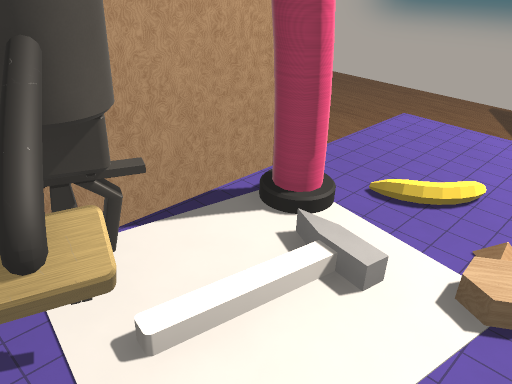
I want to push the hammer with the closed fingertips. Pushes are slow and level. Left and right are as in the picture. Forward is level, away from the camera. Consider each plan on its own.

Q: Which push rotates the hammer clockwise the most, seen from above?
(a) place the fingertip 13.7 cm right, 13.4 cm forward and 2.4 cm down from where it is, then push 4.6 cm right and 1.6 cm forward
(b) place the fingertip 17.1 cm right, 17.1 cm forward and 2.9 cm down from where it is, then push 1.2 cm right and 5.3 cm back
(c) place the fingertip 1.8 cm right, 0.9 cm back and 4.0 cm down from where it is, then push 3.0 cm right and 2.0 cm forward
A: (a)
